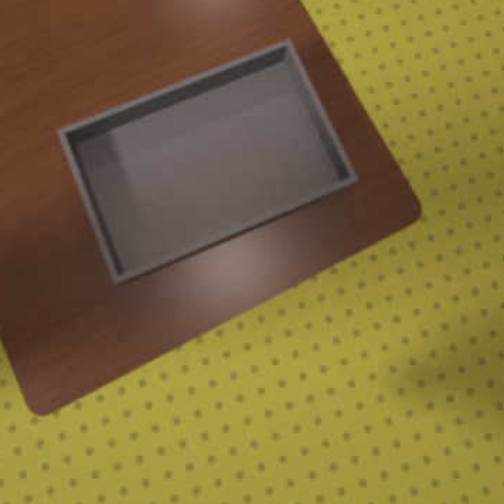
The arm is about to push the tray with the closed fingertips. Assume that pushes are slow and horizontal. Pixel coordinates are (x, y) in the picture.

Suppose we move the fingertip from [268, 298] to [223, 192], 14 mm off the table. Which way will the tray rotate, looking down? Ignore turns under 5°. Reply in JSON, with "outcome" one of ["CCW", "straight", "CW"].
{"outcome": "straight"}
